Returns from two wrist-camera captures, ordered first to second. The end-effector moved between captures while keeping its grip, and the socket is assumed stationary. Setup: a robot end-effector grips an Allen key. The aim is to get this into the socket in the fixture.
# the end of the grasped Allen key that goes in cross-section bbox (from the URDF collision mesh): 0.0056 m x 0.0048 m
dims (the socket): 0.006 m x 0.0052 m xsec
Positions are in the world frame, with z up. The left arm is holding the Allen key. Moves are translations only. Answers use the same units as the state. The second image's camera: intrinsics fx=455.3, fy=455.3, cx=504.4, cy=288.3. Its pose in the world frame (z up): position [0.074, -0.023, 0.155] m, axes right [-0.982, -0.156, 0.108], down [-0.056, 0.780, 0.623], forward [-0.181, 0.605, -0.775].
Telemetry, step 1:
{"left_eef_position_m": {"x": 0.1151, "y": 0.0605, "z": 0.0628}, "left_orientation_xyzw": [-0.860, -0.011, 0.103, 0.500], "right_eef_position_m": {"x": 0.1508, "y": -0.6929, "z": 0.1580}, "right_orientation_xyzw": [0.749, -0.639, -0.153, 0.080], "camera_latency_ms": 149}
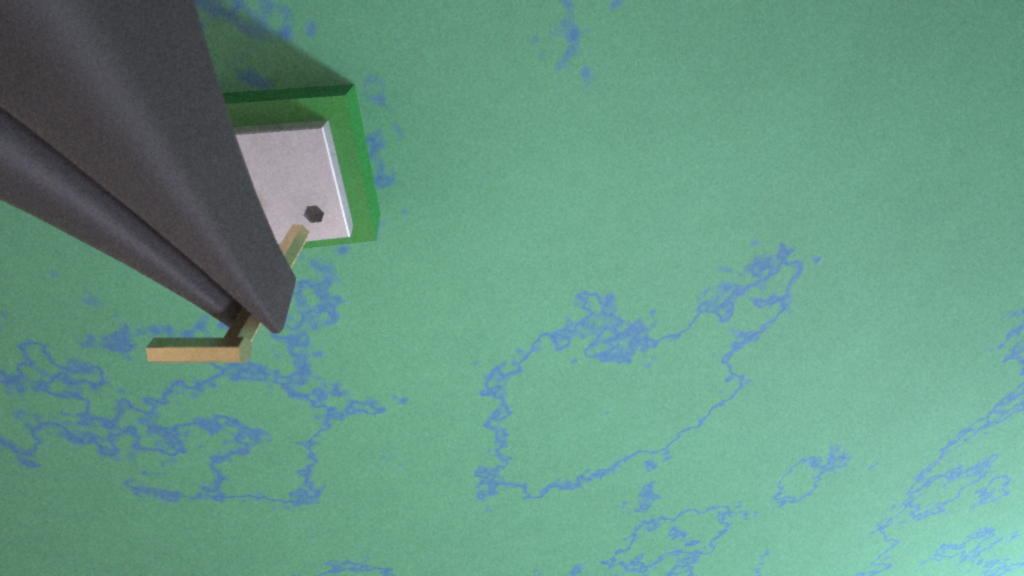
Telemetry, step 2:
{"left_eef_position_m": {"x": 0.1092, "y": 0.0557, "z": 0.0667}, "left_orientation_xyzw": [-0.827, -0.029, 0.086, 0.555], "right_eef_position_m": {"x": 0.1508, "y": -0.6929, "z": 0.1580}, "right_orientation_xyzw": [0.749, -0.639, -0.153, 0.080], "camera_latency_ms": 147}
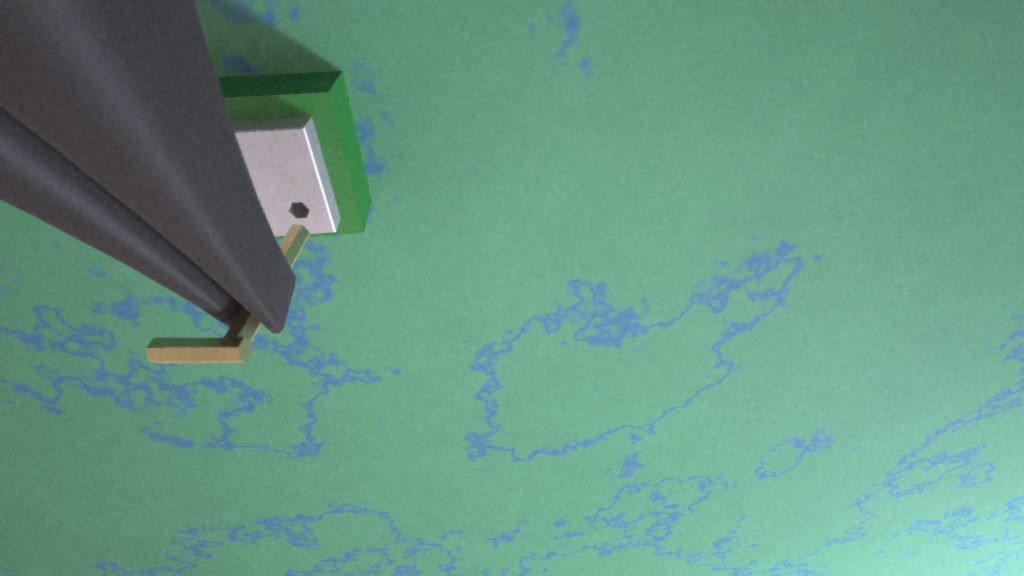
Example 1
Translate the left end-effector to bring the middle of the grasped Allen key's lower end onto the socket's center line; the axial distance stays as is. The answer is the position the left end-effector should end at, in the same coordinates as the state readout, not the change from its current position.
{"x": 0.1114, "y": 0.0543, "z": 0.0667}
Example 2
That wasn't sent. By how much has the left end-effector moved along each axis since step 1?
{"x": -0.0059, "y": -0.0048, "z": 0.0039}
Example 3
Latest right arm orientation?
[0.749, -0.639, -0.153, 0.080]
